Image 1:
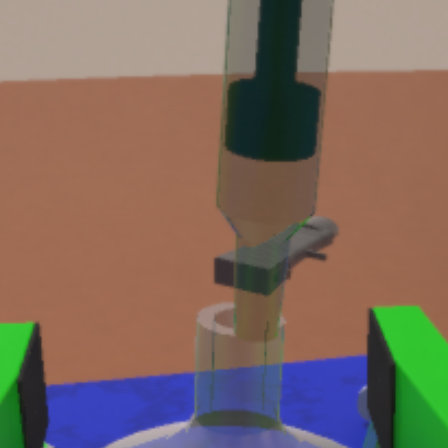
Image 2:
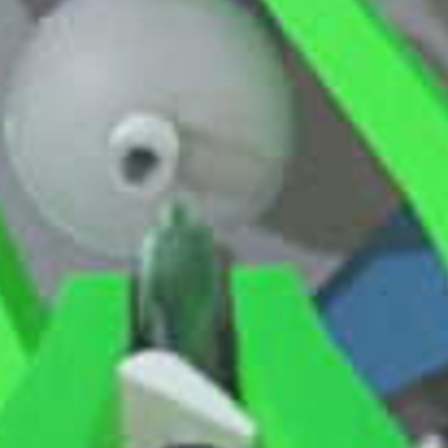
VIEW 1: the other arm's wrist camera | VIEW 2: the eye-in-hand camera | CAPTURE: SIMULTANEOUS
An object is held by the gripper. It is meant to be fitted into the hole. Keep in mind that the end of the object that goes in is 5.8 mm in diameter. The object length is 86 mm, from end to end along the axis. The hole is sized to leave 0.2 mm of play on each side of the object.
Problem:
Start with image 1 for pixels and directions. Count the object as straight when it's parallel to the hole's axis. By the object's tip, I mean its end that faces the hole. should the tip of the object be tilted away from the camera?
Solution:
no

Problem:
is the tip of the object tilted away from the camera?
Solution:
yes

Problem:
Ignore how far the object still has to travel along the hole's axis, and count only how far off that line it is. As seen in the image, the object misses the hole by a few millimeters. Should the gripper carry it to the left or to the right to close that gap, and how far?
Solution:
To the left, 2 mm

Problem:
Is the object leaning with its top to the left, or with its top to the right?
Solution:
Top to the right

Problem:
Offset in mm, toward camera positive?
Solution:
9 mm
